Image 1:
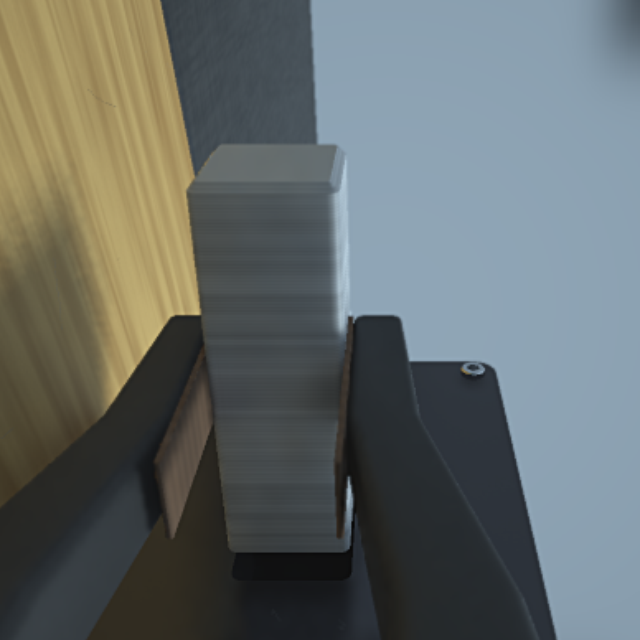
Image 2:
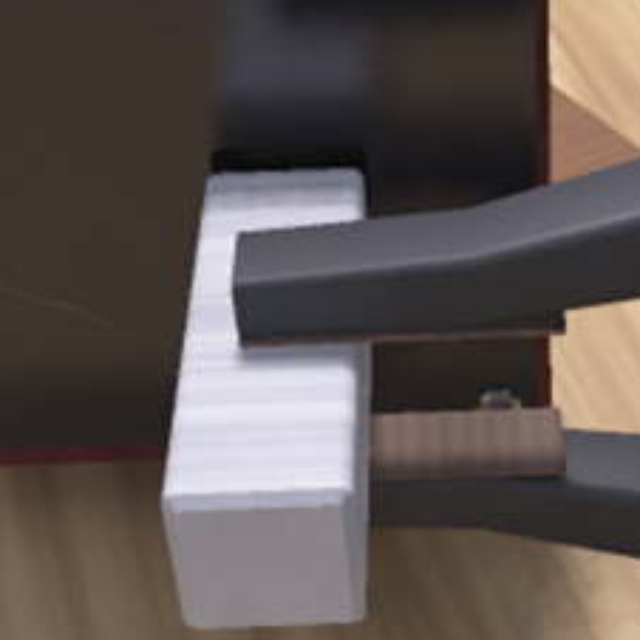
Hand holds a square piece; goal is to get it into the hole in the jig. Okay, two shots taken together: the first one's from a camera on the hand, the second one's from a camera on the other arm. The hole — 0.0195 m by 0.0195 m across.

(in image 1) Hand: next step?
It's lined up and straight, so slide it straight in.
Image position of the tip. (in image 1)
(295, 516)
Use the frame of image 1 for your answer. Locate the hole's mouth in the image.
(296, 537)
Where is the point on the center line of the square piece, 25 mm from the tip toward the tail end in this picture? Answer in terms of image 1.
(286, 390)
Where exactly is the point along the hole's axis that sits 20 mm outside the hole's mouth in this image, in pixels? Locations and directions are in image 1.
(290, 441)
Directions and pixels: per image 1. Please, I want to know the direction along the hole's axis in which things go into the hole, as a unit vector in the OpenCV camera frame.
[0.00, 0.89, 0.45]
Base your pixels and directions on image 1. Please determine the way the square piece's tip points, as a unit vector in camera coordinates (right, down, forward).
[0.00, 0.89, 0.45]
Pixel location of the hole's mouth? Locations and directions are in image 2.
(294, 211)
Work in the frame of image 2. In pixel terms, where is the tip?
(292, 232)
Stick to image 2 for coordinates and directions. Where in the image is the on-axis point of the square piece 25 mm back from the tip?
(282, 353)
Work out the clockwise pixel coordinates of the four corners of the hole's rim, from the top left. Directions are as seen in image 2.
(208, 148), (364, 142), (375, 271), (227, 277)
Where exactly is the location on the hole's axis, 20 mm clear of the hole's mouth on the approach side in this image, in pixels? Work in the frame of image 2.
(286, 304)
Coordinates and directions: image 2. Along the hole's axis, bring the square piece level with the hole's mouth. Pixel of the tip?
(293, 211)
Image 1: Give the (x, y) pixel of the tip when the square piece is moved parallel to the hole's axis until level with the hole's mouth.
(296, 537)
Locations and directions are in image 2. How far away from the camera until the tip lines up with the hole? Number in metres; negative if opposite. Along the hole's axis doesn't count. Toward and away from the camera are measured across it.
0.0000
